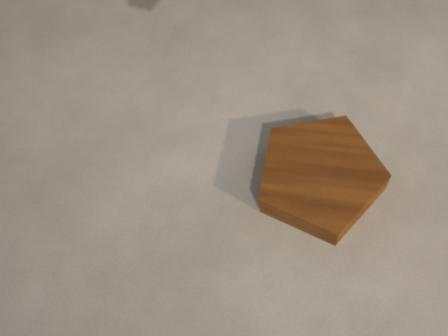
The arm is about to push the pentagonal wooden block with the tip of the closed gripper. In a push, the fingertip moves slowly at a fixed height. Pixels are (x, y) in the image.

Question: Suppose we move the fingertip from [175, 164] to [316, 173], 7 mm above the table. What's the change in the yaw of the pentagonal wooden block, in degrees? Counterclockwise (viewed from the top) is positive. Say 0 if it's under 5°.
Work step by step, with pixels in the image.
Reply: In the image, it goes mostly right.
The center of mass is at [319, 175].
The push's line passes through the center of mass.
Pushing right, through the center of mass, slides it with almost no turn.
Answer: 0
